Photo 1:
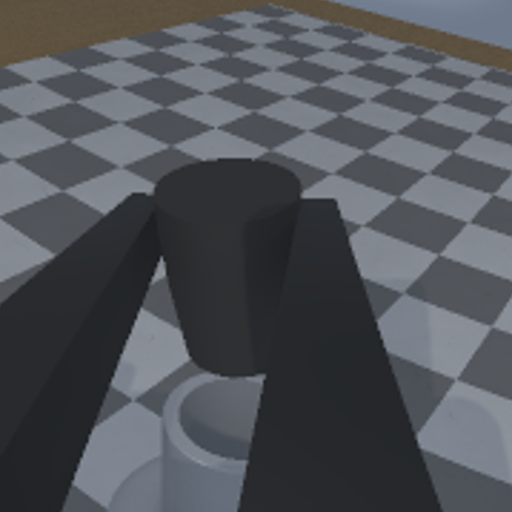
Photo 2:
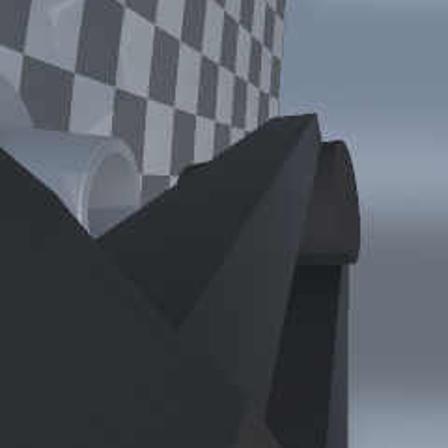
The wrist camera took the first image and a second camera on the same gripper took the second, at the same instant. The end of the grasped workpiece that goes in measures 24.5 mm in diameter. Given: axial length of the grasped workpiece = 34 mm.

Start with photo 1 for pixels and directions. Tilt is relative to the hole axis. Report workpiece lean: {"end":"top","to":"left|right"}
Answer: {"end":"top","to":"left"}

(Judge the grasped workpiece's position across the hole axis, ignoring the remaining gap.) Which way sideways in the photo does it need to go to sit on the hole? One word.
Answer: right

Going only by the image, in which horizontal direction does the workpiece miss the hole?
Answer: Leftward
